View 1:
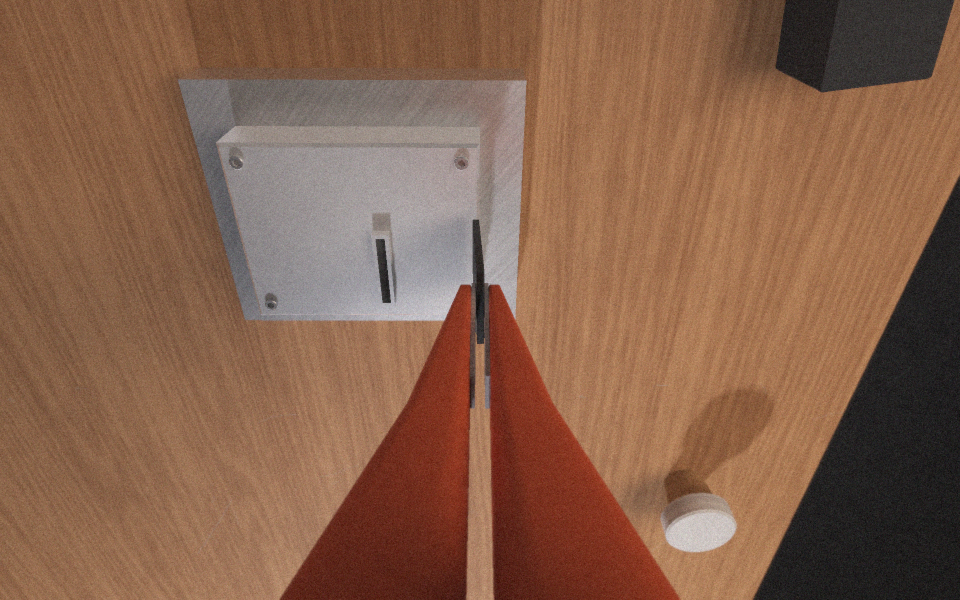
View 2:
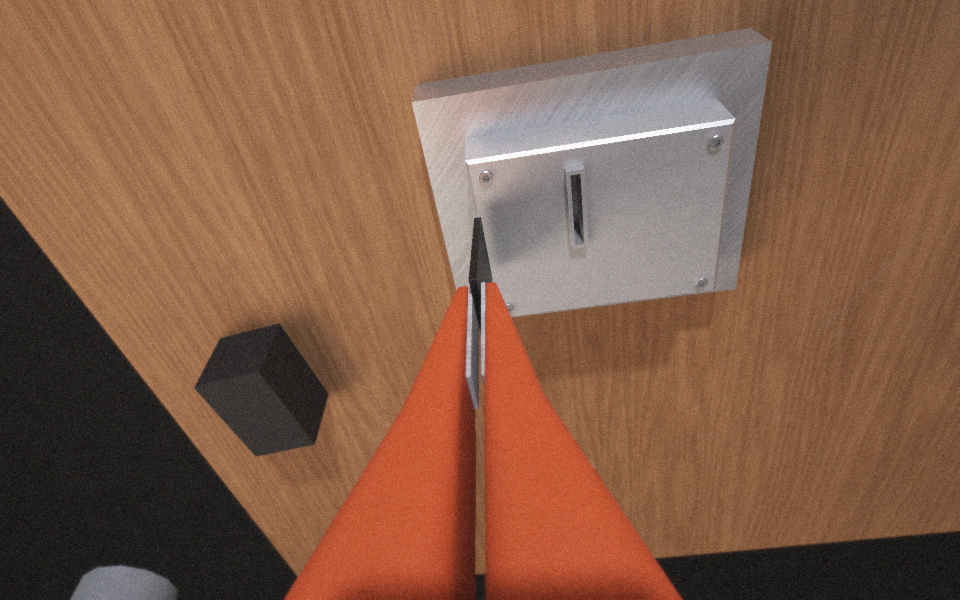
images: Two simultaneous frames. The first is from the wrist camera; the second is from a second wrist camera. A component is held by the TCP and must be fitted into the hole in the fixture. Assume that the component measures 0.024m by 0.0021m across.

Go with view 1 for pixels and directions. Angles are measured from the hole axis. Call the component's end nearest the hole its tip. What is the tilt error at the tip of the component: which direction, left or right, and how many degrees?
Left, 3°

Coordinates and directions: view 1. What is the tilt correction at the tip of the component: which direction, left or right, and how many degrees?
Right, 3°

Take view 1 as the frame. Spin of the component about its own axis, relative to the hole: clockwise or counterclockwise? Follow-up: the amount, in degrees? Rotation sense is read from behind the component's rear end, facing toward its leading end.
0°

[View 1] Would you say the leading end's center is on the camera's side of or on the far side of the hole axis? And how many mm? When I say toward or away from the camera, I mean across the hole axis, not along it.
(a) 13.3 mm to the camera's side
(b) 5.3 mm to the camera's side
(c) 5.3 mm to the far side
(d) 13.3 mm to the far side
a

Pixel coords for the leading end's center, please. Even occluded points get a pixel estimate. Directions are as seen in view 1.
x=475, y=253

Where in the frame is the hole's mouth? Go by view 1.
x=383, y=272

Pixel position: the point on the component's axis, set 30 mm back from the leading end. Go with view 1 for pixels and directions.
x=480, y=305

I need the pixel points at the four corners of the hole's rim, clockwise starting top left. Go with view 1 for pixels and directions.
x=375, y=238, x=384, y=238, x=391, y=303, x=382, y=303

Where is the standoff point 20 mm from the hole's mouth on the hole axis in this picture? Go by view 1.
x=374, y=306

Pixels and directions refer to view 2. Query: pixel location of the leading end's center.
x=483, y=249

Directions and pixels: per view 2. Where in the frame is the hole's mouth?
x=577, y=211

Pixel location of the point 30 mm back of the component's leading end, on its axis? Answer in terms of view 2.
x=480, y=309

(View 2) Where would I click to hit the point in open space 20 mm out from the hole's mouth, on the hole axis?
x=587, y=246

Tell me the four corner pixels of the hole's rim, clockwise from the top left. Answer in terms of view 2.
x=570, y=175, x=580, y=173, x=584, y=243, x=575, y=245

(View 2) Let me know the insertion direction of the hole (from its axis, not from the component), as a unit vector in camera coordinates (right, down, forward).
[-0.01, -0.62, 0.78]

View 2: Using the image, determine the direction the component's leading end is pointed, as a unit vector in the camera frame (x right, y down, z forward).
[0.04, -0.63, 0.78]

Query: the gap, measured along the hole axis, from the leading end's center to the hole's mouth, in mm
1.6 mm

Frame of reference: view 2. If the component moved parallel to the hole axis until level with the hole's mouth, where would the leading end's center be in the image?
x=483, y=246

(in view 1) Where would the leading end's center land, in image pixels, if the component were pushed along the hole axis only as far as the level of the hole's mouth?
x=475, y=250

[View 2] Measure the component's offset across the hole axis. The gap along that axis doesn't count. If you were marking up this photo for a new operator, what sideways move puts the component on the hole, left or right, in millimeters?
Right, 30.8 mm

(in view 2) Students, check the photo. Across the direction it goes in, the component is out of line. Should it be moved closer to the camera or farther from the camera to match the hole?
Closer

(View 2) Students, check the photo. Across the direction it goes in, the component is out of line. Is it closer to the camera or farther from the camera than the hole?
Farther
